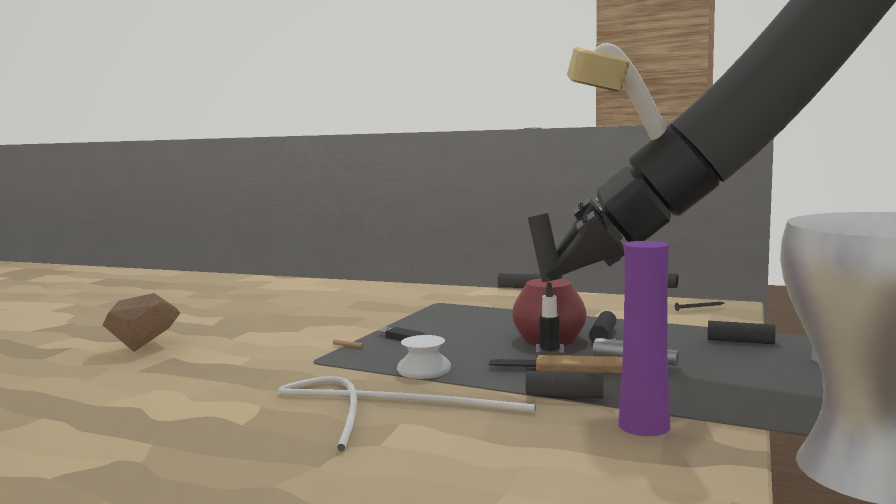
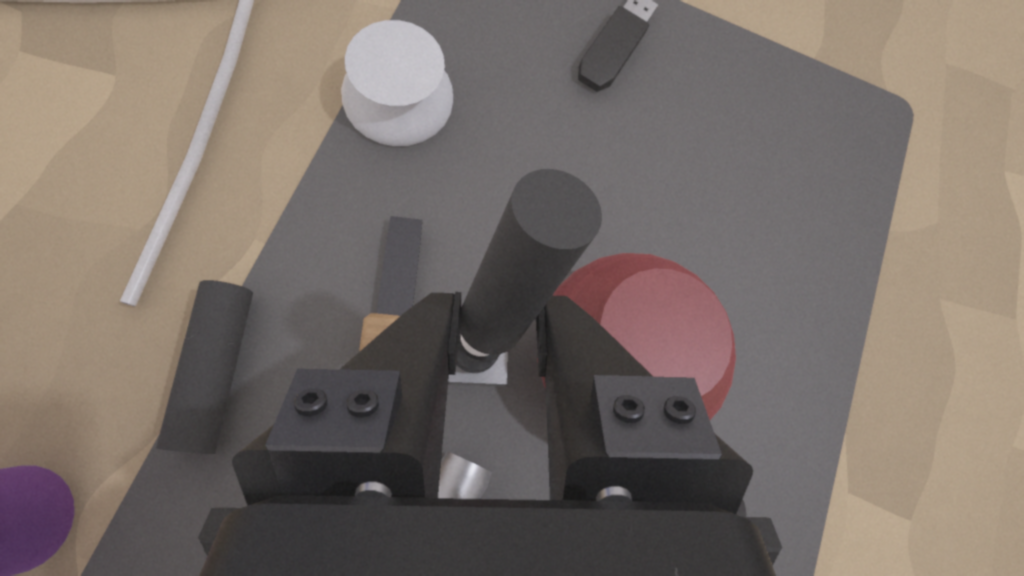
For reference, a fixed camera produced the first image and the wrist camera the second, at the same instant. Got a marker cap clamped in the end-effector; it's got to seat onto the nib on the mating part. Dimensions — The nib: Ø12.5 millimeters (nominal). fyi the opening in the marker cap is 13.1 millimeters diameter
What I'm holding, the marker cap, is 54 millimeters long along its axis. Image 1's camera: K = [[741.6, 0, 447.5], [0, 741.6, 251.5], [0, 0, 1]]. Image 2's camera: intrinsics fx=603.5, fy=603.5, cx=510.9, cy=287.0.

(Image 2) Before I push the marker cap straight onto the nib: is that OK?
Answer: No. Tilt the marker cap's top 7° to the left and 12° toward the bottom of the picture, pivoting on its lower end. Shift the marker cap 2.4 mm toward the top of the picture. Then guide it straight on.
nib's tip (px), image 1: x=549, y=283
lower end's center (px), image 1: x=552, y=279
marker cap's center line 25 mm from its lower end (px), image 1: x=545, y=249
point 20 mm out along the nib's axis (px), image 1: x=549, y=258
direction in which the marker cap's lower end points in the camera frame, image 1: [0.22, 0.98, 0.02]
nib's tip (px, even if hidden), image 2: x=490, y=316
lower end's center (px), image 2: x=490, y=323
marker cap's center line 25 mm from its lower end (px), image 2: x=515, y=279
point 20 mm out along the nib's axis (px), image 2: x=498, y=298
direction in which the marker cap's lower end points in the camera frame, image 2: [-0.25, 0.44, 0.86]
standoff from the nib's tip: 2.6 mm
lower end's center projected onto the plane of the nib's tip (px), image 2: x=489, y=325
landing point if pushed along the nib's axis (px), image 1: x=552, y=283
